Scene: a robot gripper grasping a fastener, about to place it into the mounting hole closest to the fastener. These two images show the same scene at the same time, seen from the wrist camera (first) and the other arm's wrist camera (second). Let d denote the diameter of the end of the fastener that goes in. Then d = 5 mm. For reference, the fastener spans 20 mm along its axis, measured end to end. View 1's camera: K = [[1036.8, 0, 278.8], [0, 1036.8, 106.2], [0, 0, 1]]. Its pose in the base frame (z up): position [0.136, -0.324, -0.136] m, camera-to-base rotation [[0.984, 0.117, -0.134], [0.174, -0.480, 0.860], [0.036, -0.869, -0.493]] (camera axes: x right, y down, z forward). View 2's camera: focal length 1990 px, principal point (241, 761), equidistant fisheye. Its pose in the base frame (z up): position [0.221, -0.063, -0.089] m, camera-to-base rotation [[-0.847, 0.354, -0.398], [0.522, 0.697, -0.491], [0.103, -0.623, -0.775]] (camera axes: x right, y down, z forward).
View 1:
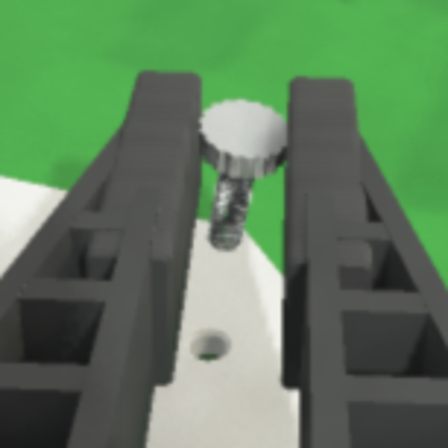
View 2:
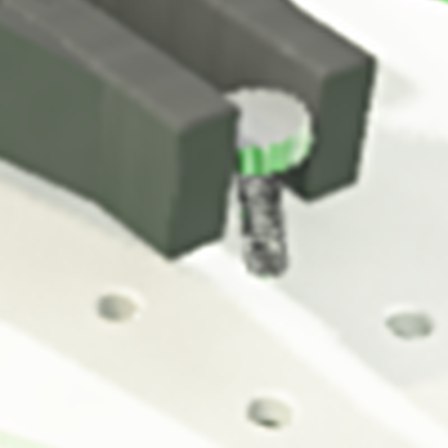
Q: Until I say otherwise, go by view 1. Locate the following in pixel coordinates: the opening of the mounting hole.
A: (208, 344)
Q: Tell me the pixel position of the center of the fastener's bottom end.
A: (223, 240)
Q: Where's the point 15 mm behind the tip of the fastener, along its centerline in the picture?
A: (239, 160)
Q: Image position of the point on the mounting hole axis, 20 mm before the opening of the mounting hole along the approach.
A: (208, 238)
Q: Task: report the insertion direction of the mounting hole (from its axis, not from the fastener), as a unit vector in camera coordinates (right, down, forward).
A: [-0.04, 0.87, 0.49]
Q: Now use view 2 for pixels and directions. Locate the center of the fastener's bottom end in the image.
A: (267, 269)
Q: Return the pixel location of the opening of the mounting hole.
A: (270, 408)
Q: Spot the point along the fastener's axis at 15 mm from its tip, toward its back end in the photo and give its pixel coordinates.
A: (256, 160)
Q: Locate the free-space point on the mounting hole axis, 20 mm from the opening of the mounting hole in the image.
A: (290, 277)
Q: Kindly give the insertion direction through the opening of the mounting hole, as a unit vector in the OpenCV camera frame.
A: [-0.10, 0.62, 0.78]
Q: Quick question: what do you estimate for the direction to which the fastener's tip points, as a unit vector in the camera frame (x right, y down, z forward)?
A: [0.09, 0.63, 0.77]
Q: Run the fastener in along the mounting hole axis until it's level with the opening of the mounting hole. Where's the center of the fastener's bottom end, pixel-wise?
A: (247, 407)
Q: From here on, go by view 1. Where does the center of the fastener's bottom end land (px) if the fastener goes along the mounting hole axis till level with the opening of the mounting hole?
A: (222, 352)
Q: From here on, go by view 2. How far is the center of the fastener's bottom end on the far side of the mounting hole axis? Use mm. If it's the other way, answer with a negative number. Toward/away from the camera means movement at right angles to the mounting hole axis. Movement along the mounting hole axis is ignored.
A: -1
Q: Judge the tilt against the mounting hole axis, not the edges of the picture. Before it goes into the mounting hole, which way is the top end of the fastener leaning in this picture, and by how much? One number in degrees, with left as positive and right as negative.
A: 11°
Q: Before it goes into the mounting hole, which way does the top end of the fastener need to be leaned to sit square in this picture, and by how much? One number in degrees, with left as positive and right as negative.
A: -11°
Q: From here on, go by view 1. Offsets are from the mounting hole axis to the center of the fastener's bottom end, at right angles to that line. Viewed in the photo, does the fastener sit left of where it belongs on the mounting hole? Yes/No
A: No
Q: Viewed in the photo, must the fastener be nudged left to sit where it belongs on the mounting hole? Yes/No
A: Yes
